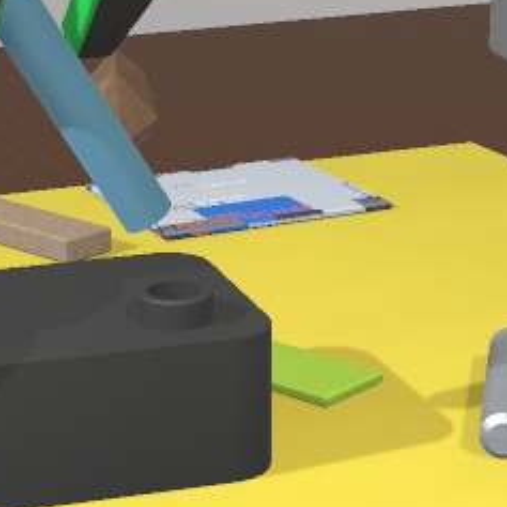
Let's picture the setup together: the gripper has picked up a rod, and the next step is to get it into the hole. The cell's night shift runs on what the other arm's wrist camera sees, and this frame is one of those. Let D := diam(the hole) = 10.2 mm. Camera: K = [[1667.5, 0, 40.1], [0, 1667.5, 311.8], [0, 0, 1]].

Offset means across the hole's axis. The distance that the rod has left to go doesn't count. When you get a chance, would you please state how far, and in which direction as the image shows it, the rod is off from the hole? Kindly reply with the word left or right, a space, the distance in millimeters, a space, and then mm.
left 4.5 mm
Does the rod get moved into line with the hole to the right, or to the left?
right
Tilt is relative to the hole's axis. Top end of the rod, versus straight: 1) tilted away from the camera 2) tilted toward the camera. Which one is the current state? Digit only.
2
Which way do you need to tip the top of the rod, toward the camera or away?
away
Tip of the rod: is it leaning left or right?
Right.
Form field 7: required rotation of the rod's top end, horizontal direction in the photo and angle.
Right, 29°
